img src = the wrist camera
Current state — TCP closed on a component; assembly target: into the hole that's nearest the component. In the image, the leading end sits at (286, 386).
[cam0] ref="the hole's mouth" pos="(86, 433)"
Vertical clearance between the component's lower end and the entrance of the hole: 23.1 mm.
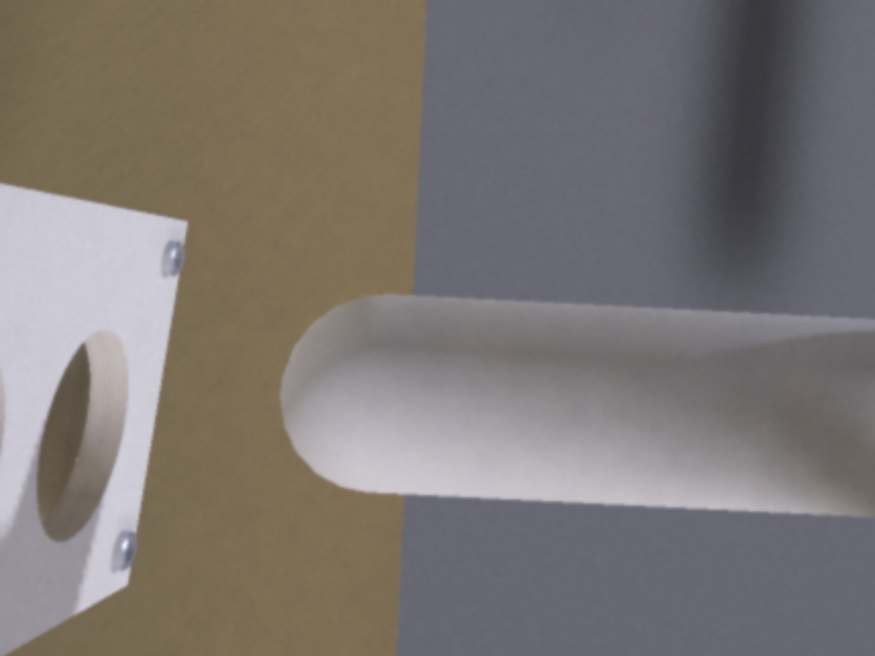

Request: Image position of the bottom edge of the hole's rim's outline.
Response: (62, 541)
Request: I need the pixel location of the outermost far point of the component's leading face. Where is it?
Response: (290, 387)
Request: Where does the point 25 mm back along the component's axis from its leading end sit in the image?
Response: (486, 396)
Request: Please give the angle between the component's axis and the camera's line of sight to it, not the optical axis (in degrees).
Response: 76
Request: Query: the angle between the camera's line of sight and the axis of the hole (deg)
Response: 69
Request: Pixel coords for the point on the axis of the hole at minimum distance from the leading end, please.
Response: (274, 451)
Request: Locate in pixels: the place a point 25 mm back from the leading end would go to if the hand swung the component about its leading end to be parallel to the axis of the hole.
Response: (485, 405)
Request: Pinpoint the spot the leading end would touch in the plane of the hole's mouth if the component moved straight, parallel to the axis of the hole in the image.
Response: (100, 368)
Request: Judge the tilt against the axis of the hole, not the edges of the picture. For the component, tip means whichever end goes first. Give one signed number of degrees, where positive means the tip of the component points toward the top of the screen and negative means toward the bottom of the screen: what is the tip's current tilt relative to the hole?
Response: -2
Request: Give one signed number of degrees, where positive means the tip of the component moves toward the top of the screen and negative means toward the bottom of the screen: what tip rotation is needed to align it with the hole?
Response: 2
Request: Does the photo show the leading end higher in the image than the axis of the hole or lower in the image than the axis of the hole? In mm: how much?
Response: 8 mm higher
